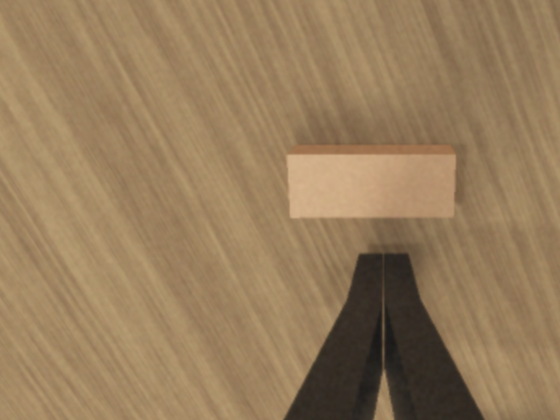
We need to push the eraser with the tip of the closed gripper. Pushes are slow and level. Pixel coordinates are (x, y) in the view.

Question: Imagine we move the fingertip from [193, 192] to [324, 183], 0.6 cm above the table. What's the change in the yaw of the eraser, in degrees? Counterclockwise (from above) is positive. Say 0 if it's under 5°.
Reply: 0
